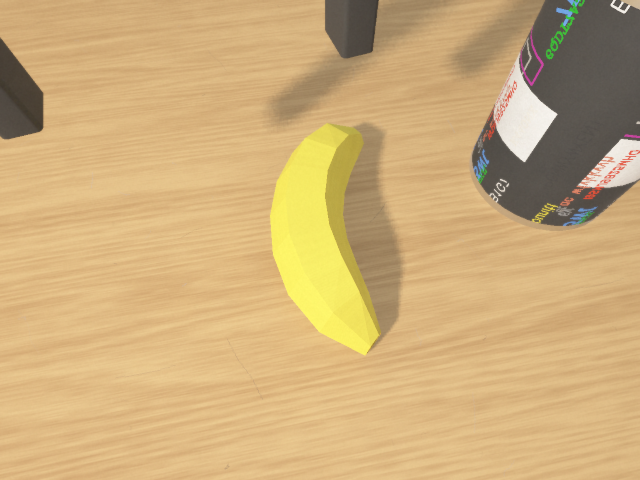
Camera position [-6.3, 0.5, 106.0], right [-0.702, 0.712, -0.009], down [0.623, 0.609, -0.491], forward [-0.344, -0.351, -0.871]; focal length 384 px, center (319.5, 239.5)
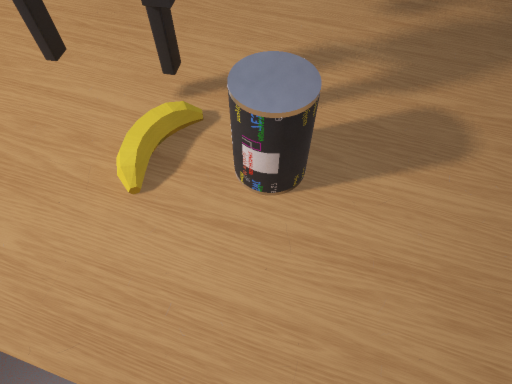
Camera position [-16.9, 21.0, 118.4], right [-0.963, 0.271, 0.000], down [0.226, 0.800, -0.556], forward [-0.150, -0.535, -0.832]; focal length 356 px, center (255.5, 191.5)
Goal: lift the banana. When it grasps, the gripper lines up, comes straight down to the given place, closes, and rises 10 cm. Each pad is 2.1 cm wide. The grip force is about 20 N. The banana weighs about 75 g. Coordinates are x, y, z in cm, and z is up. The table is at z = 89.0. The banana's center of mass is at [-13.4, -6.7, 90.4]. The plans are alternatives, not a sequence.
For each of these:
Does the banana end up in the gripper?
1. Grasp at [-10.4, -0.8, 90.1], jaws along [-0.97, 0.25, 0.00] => No.
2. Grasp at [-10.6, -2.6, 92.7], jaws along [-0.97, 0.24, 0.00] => No.
